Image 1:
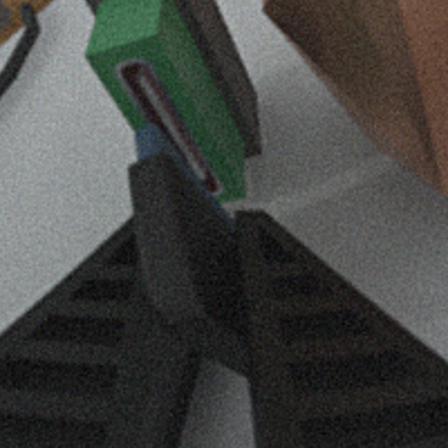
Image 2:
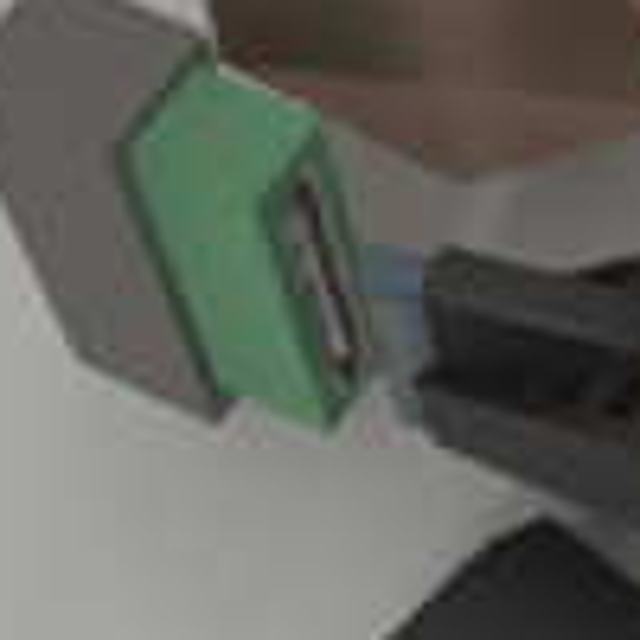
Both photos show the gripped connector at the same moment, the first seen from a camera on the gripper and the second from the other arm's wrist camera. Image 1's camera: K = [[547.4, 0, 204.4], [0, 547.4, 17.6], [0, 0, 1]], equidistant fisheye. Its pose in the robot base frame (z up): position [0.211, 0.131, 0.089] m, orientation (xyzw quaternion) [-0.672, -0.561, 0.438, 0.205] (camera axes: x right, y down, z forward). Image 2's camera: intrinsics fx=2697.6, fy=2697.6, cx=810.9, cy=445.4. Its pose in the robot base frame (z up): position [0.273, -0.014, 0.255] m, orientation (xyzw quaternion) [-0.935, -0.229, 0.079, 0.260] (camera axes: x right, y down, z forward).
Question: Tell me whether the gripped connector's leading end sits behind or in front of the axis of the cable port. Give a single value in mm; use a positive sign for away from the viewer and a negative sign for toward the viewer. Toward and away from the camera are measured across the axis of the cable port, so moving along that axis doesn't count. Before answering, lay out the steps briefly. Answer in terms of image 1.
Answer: Image 1: leading end at (190, 184), cable port at (174, 136)
Image 2: leading end at (385, 336), cable port at (326, 285)
Let g be the gap along the axis, d the offset away from image 1's camera, and s the offset to the right in image 1
s ≈ 3.1 mm
In image 1 it looks 7.9 mm out along the axis: 0.74 g + 0.67 d - 0.02 s = 7.9
In image 2 it looks 2.4 mm across the axis (down is positive): 0.78 d - 0.63 s = 2.4
Solving: g = 5.7 mm, d = 5.6 mm
So: 5.6
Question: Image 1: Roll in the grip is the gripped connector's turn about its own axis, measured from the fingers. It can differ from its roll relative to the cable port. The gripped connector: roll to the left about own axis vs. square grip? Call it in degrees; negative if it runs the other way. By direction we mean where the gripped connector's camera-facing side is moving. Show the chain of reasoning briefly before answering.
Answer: Across its leading end, its midline runs from (179, 188) to (200, 179)
Square in the fingers, that would run from (178, 185) to (202, 182)
So it's rolled about 24° to the left
So: 24
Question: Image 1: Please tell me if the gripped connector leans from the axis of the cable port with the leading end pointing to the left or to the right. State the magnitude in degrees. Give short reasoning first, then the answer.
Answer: Leading end at (190, 184)
30 mm back along its center line: (229, 344)
If it were straight, that would be at (183, 348)
The difference has a component of 45.0 px to the right
At about 7.26 px/mm, that's 45.0 / 7.26 = 6.2 mm
Its back end leans asin(6.2 / 30) = 12° that way, so its leading end points to the left
So: Left, 12 degrees
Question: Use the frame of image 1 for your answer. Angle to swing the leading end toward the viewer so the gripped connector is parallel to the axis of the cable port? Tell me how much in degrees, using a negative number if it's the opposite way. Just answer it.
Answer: 2
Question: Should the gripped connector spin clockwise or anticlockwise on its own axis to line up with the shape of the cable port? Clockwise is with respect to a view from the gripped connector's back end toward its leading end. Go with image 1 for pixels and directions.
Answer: Clockwise
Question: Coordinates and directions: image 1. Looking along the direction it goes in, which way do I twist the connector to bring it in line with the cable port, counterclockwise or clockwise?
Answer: Twist it 3° clockwise.
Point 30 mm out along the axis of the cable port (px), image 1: (163, 295)
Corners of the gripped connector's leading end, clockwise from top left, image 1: (130, 131), (154, 120), (237, 223), (218, 231)
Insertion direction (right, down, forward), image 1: [0.01, -0.57, 0.82]
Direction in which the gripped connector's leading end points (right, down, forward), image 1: [-0.19, -0.55, 0.81]
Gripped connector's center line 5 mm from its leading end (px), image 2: (430, 348)
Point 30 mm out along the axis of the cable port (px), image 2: (574, 396)
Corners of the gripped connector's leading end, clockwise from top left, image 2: (370, 236), (412, 396), (399, 427), (355, 270)
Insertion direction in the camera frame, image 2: [-0.88, -0.39, 0.27]
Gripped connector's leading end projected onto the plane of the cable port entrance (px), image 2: (340, 316)
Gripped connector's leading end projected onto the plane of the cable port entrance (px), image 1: (191, 158)
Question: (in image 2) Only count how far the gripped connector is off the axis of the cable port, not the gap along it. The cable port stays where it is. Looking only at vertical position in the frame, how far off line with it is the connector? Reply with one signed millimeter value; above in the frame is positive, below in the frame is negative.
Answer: -2.4 mm
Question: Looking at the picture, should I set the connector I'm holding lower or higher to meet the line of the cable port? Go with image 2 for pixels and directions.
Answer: higher
